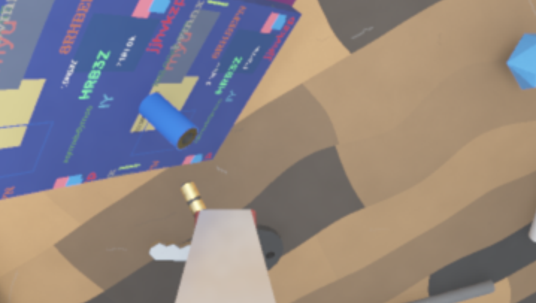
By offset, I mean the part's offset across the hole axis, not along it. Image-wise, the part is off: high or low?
Low
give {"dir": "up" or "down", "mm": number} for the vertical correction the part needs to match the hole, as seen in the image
{"dir": "up", "mm": 8.3}
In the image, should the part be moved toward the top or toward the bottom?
Top
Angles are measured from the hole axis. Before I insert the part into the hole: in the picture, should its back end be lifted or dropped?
Lifted
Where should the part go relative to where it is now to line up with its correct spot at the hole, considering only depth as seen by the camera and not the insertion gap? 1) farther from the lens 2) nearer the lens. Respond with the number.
1
